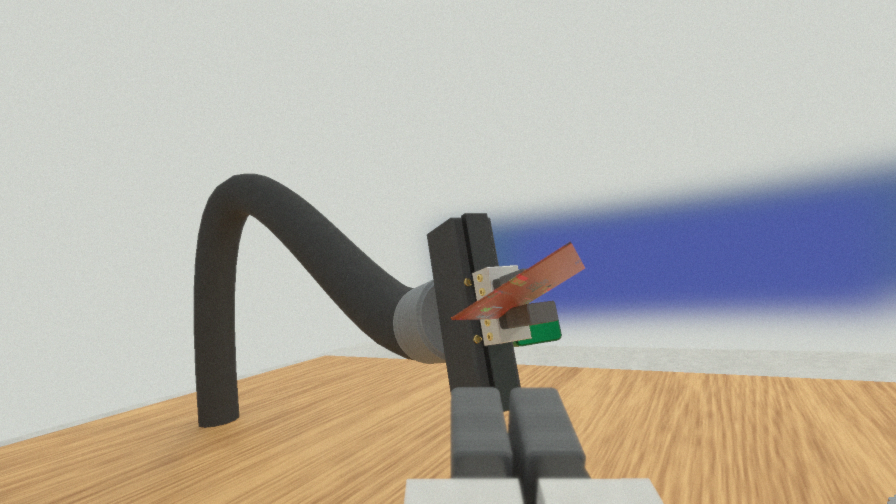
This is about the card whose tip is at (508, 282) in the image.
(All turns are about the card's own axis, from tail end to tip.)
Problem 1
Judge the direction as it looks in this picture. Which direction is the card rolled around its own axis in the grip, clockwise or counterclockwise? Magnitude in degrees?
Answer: 21° counterclockwise
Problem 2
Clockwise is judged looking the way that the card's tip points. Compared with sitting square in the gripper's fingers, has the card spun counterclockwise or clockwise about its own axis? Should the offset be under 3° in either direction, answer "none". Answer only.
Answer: clockwise
